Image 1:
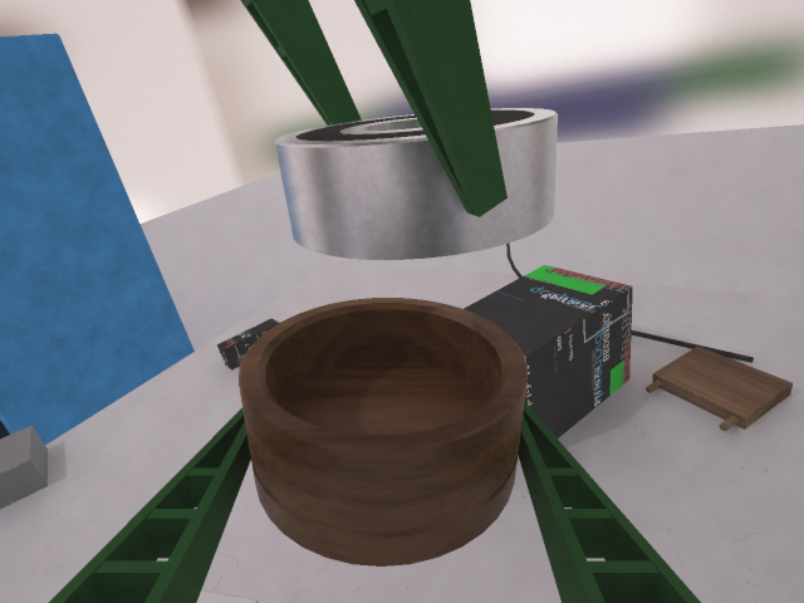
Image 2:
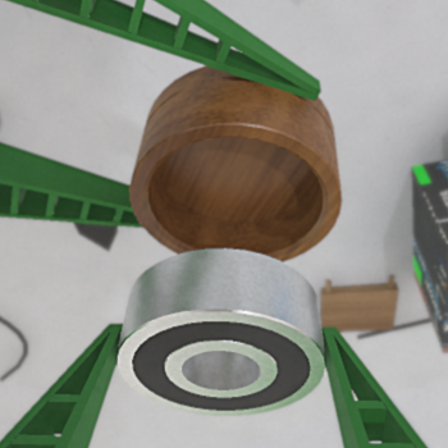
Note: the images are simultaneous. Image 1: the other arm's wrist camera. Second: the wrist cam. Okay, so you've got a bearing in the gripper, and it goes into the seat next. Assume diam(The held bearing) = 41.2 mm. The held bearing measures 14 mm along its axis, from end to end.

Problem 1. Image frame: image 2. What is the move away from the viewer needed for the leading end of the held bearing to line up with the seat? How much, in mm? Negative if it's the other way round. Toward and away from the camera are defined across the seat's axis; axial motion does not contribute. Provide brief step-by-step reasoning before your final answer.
Image 2: leading end at (223, 312), seat at (234, 208)
Image 1: leading end at (420, 215), seat at (384, 353)
Let g be the gap along the axis, d the offset away from image 2's camera, and s the offset to the right in image 2
s ≈ -0.9 mm
In image 2 it looks 22.8 mm out along the axis: 0.74 g + 0.67 d = 22.8
In image 1 it looks 6.3 mm across the axis (right is positive): 0.96 d - 0.29 s = 6.3
Solving: g = 25.1 mm, d = 6.3 mm
So: -6.3

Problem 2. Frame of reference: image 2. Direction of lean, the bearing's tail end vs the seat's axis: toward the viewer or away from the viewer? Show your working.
If it were straight, the bearing would be seen about 60° from end-on
It's seen about 55° from end-on
Its tail end leans 60 - 55 = 5° toward the viewer, so its leading end points away from the viewer
So: toward

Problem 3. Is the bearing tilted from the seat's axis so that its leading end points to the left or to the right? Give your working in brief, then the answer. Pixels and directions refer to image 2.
Leading end at (223, 312)
10 mm back along its center line: (221, 353)
If it were straight, that would be at (220, 355)
The difference has a component of 1.4 px to the right
At about 4.9 px/mm, that's 1.4 / 4.9 = 0.3 mm
Its tail end leans asin(0.3 / 10) = 2° that way, so its leading end points to the left
So: left
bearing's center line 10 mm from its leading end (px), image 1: (415, 151)
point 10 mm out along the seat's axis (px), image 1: (383, 303)
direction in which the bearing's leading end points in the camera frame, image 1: [0.09, 0.91, 0.41]
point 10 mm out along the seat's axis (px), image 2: (232, 240)
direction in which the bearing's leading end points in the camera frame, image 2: [0.02, -0.71, 0.70]
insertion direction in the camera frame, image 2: [0.06, -0.77, 0.64]
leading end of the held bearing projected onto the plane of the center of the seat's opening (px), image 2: (229, 224)
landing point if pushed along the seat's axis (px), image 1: (418, 350)
